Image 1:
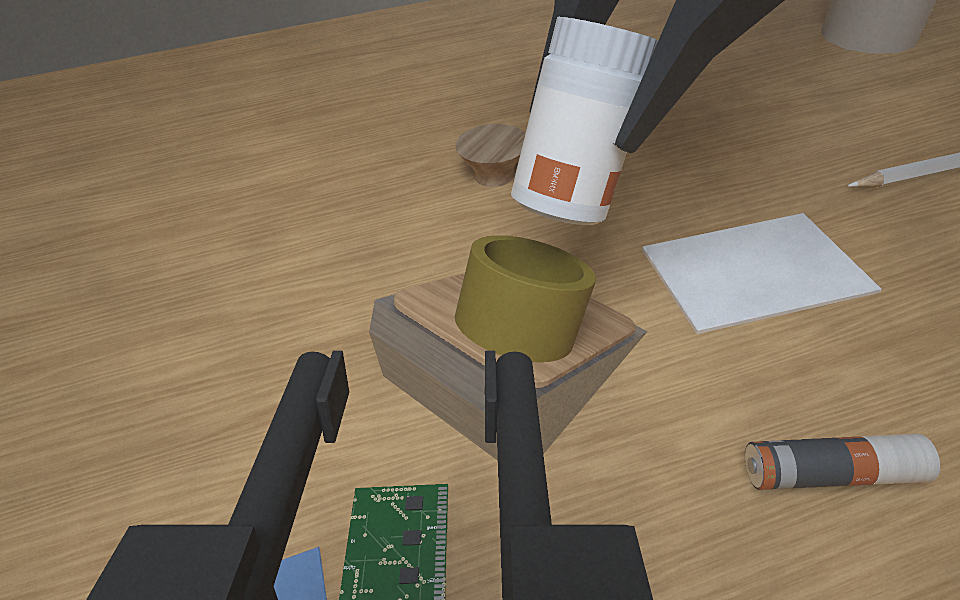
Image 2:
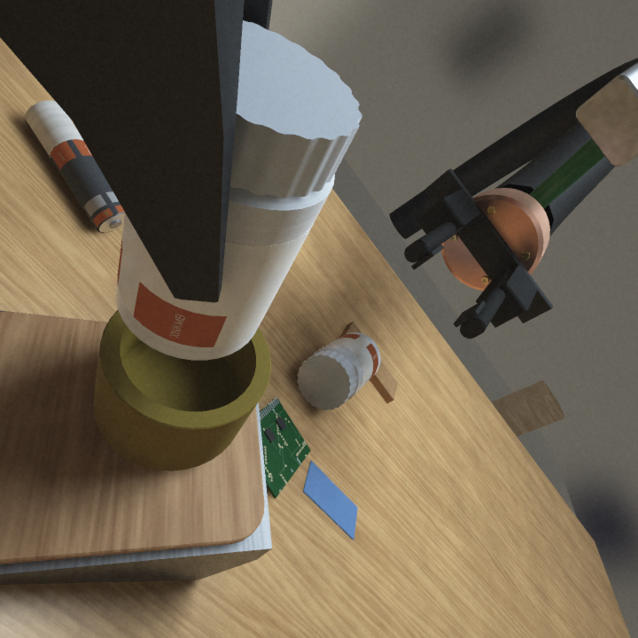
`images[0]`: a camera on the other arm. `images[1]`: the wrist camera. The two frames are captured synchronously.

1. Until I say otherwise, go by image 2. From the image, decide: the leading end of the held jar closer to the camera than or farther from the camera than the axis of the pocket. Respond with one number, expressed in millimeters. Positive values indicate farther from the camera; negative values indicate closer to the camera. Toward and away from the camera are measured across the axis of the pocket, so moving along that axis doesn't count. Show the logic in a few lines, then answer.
Image 2: leading end at [191, 303], pocket at [192, 350]
Image 1: leading end at [556, 209], pocket at [534, 260]
Let g be the gap along the axis, d the offset away from image 2's camera, and s the offset to the right in image 2
s ≈ -4.9 mm
In image 2 it looks 12.2 mm out along the axis: 0.58 g + 0.82 d + 0.02 s = 12.2
In image 1 it looks 22.0 mm out along the axis: 0.94 g - 0.23 d - 0.24 s = 22.0
Solving: g = 22.0 mm, d = -0.6 mm
Answer: -0.6

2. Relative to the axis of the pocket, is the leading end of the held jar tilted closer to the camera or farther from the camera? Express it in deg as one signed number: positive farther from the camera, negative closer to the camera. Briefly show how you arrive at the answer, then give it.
Leading end at [191, 303]
50 mm back along its center line: [239, 154]
If it were straight, that would be at [242, 152]
The difference has a component of 3.2 px closer to the camera
At about 2.59 px/mm, that's 3.2 / 2.59 = 1.2 mm
Its tail end leans asin(1.2 / 50) = 1° that way, so its leading end points farther from the camera
Answer: 1
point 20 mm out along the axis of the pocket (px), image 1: [547, 214]
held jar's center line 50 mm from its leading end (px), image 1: [593, 80]
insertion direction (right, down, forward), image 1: [-0.23, 0.88, 0.42]
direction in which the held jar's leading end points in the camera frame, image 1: [-0.22, 0.89, 0.40]
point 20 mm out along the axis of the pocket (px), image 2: [206, 312]
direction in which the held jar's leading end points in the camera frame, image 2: [-0.40, 0.58, 0.71]
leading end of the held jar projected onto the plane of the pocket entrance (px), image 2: [176, 347]
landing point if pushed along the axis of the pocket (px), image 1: [542, 259]
